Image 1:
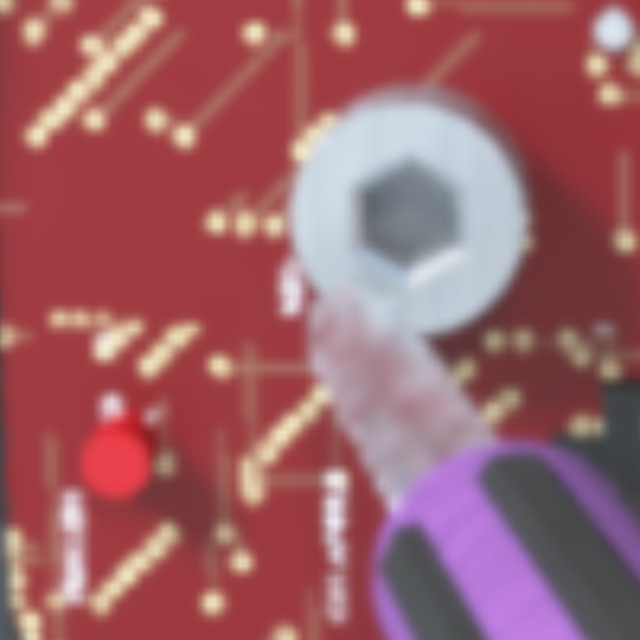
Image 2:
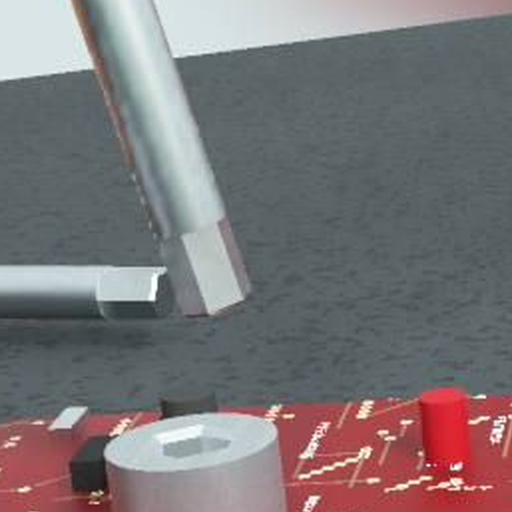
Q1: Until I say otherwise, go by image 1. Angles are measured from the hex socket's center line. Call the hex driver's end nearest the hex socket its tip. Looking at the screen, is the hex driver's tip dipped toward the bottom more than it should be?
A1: Yes
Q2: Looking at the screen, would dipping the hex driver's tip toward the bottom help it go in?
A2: No
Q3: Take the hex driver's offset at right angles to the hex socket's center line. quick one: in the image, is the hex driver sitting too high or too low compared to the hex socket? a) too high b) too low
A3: b
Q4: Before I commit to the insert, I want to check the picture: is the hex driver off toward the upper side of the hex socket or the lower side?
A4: It's off toward the lower side in the picture.
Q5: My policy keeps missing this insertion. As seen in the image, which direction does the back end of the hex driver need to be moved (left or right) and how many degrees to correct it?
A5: Left, 12 degrees
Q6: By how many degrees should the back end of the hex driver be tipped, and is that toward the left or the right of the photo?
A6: 12°, toward the left.
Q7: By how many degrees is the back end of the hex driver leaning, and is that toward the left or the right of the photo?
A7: 12°, toward the right.
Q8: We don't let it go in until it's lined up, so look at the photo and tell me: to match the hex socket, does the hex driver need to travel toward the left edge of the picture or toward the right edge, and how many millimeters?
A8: Toward the right edge, 3.6 mm
